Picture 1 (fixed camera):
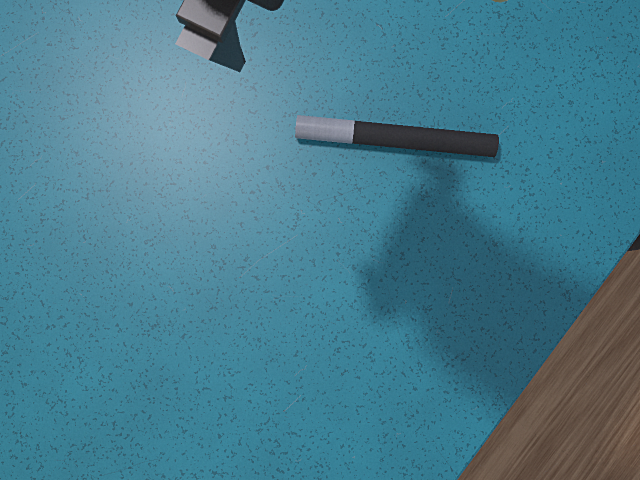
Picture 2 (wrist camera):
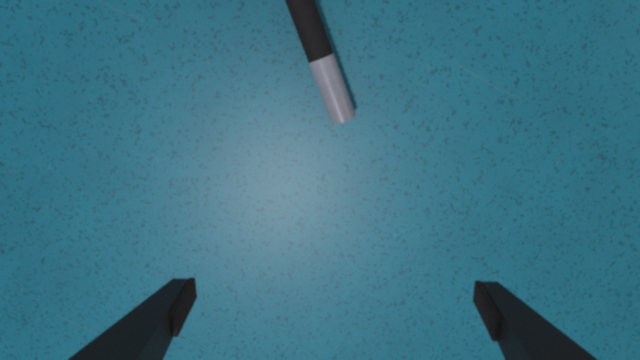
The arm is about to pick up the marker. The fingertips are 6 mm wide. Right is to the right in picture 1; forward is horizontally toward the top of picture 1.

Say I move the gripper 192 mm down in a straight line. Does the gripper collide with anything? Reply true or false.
false
